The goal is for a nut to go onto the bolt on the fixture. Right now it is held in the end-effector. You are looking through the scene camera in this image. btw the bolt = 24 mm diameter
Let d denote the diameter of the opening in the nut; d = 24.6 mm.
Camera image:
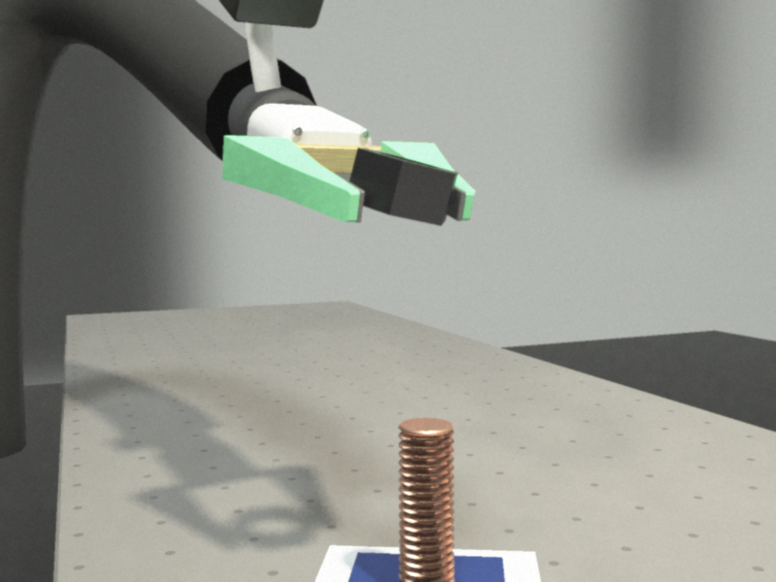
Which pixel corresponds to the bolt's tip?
(426, 424)
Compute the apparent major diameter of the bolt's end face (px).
52 px
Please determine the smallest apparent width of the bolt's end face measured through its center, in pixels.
14 px
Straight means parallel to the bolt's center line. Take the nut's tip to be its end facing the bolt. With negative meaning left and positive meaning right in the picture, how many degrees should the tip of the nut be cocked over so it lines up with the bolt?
15.1°
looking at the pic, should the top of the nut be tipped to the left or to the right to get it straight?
left
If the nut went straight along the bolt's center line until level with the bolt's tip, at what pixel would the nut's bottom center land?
(398, 431)
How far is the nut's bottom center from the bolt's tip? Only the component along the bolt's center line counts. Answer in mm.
89.1 mm
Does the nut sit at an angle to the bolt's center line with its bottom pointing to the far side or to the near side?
far side
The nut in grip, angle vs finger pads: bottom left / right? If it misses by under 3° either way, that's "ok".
left
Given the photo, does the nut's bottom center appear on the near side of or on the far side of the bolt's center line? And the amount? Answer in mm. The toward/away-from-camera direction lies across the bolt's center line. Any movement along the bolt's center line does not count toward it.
near side, 11.4 mm
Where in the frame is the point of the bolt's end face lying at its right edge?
(451, 424)
